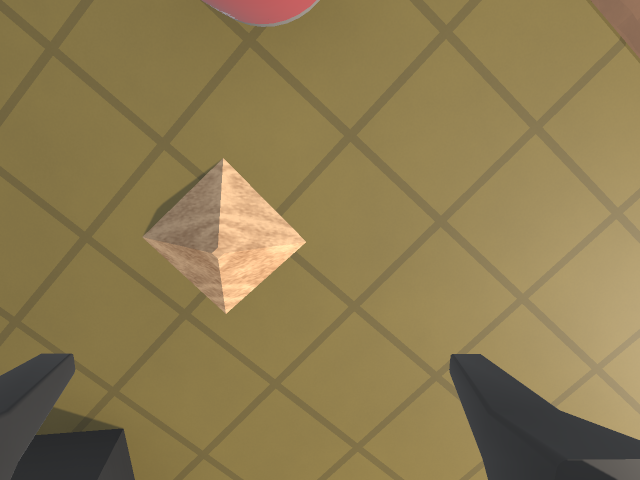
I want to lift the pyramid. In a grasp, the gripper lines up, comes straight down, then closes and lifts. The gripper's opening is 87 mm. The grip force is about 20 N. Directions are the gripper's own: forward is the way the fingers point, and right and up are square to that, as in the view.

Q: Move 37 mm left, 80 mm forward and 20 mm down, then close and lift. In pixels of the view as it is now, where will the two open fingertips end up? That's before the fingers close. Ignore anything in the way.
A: (69, 299) and (297, 300)

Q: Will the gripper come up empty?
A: Yes
